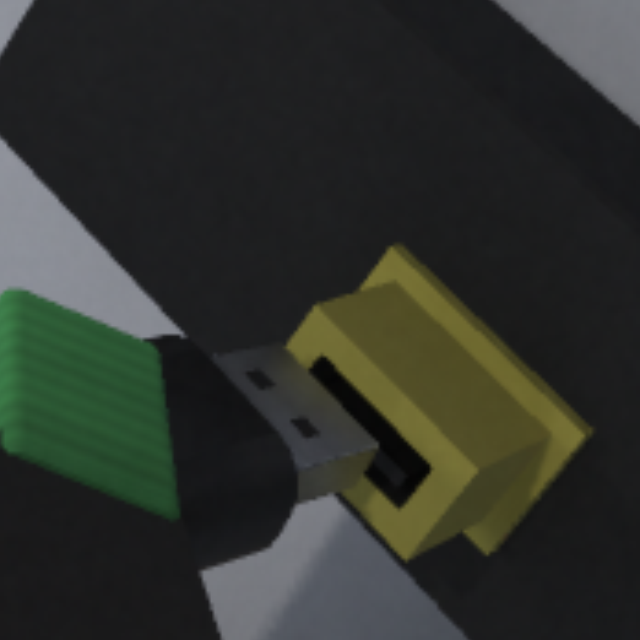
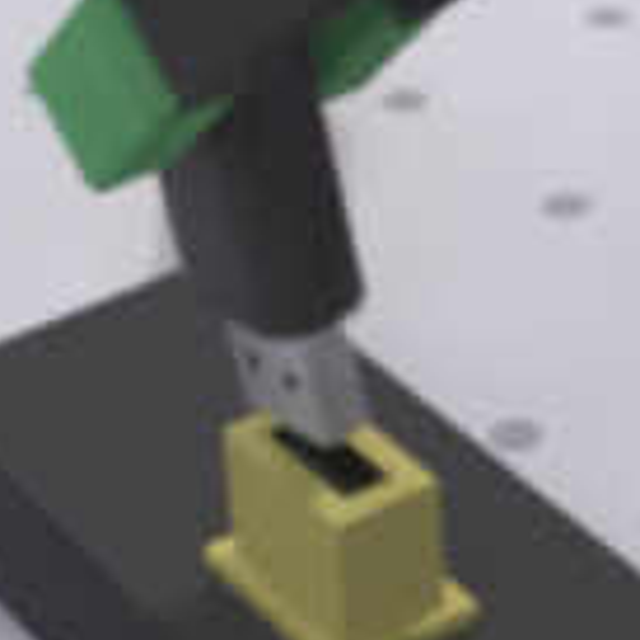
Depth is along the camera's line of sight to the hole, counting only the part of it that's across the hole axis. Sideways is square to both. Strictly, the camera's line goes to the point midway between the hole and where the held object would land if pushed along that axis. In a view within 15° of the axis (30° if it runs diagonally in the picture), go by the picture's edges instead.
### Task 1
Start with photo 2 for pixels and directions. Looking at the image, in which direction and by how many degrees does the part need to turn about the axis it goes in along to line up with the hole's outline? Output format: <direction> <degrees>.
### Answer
clockwise 4
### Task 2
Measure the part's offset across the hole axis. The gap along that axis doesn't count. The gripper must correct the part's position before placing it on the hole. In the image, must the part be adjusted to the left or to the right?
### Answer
To the right
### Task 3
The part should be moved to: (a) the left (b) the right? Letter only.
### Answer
b
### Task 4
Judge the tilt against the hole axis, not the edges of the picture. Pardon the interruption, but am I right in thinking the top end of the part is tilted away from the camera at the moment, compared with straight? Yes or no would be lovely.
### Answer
Yes
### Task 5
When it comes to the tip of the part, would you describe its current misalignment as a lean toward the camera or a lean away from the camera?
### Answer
Toward
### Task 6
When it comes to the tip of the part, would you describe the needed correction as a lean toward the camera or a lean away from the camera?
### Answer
Away
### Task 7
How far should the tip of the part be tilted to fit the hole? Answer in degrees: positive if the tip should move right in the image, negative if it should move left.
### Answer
-8°
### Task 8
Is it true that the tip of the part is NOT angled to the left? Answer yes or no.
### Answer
yes
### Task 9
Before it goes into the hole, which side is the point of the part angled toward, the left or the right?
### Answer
It's angled toward the right.
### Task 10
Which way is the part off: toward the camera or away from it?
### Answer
Away from the camera, 2.4 mm.
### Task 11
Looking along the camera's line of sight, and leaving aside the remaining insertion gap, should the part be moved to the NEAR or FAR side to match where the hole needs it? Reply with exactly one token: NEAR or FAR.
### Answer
NEAR
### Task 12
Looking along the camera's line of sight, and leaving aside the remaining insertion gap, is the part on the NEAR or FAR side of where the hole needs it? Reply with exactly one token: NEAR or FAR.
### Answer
FAR
